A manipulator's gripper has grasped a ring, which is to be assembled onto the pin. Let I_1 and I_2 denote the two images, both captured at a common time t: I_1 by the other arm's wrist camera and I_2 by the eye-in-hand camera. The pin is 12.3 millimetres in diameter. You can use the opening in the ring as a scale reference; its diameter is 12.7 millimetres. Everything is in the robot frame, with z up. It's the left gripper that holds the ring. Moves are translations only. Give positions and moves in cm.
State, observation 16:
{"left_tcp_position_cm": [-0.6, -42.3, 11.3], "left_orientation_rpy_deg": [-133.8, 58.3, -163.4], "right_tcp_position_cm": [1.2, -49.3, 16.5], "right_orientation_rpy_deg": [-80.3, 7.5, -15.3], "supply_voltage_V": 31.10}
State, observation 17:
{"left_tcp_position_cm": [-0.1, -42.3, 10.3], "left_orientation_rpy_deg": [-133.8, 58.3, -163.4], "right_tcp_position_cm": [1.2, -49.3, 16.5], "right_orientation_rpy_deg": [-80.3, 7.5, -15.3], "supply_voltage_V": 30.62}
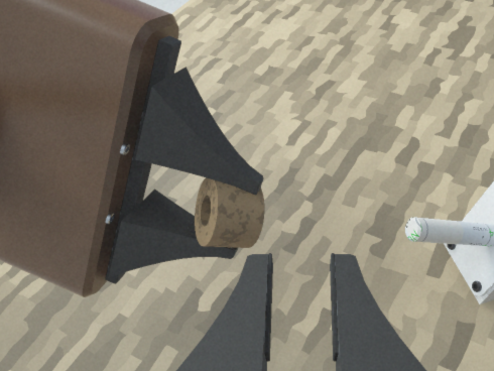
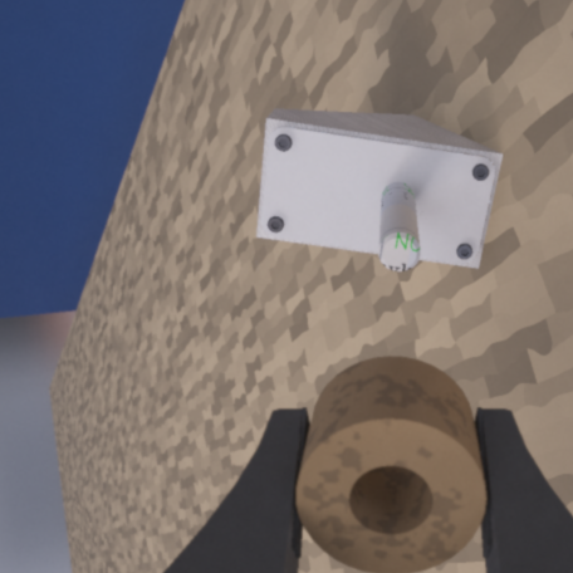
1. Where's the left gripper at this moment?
[-0.1, -42.3, 10.3]
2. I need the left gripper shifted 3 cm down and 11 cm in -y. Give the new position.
[-0.1, -53.3, 7.3]
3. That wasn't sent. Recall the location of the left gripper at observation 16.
[-0.6, -42.3, 11.3]
